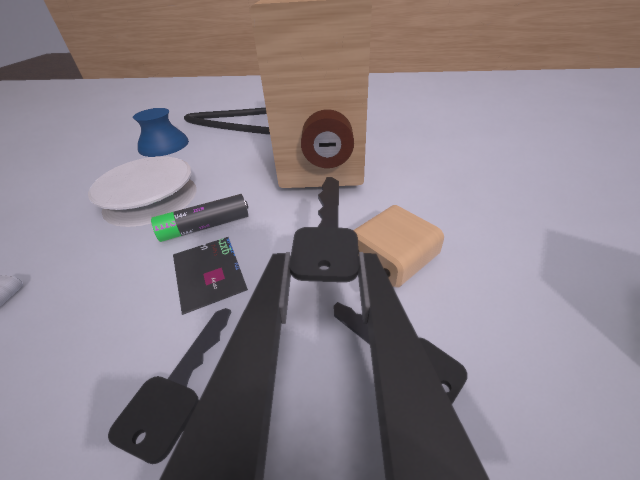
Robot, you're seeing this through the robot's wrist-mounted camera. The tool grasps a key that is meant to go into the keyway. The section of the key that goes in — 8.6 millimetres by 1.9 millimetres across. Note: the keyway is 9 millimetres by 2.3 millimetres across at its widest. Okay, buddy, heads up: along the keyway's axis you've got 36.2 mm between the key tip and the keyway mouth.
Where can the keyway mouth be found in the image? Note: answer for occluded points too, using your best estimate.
(327, 144)
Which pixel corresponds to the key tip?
(329, 179)
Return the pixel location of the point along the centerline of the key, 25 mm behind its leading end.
(327, 215)
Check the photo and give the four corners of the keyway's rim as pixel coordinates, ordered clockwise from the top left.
(318, 143), (335, 142), (335, 146), (319, 147)
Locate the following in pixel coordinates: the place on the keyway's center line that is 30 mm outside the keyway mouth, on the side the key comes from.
(327, 174)
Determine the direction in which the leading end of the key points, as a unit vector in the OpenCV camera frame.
[0.04, -0.67, 0.74]
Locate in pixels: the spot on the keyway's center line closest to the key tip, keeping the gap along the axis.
(328, 181)
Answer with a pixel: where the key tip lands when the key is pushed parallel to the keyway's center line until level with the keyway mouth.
(328, 142)
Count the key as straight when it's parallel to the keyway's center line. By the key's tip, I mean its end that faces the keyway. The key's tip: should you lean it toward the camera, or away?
away
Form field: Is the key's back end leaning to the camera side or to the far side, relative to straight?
The back end leans 2° to the far side.
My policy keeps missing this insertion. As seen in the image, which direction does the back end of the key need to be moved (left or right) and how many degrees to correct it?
Right, 3 degrees
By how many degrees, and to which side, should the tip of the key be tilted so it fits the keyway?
3° to the left
